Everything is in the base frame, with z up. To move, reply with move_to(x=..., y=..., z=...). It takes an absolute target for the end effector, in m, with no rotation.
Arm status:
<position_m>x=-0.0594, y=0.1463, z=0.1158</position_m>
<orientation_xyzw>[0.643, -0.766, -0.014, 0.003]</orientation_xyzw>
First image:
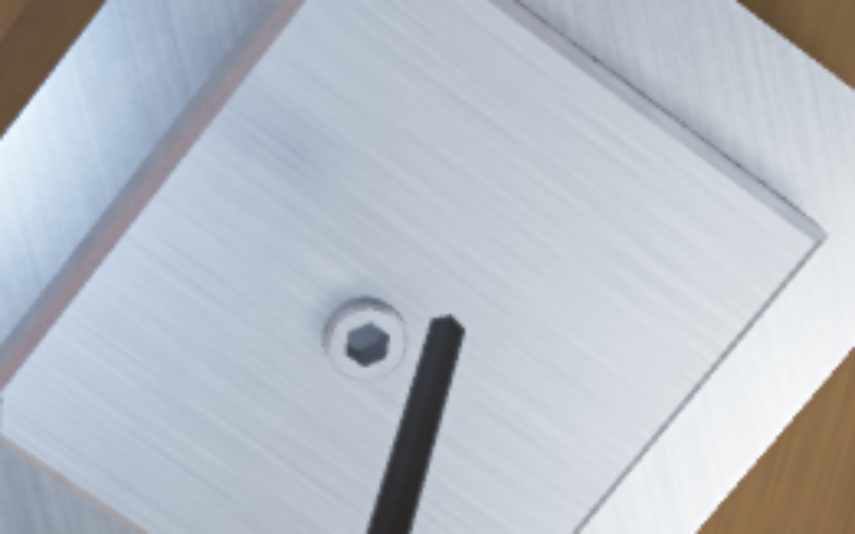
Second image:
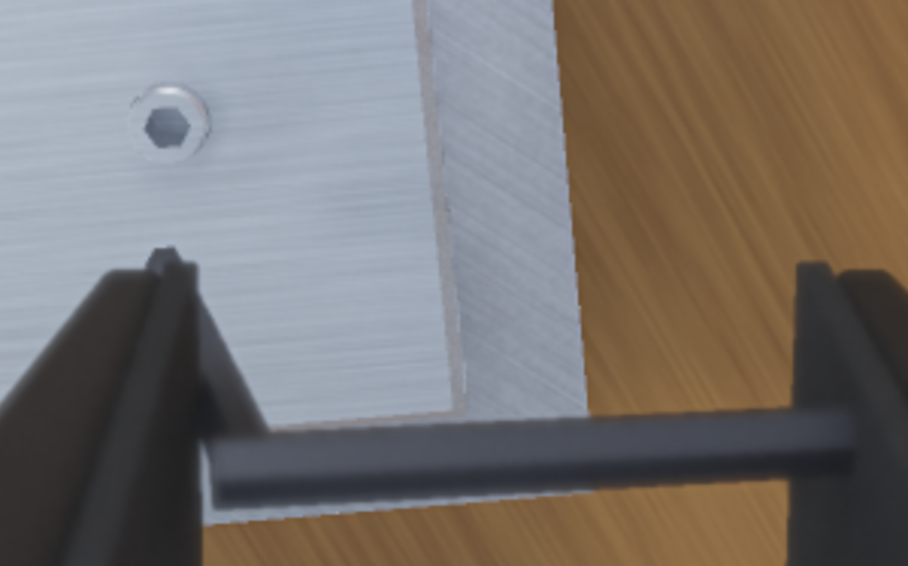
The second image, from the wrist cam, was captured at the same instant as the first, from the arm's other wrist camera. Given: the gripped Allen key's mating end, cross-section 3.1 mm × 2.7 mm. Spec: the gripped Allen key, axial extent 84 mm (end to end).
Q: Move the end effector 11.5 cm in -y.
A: move_to(x=-0.0594, y=0.0313, z=0.1158)
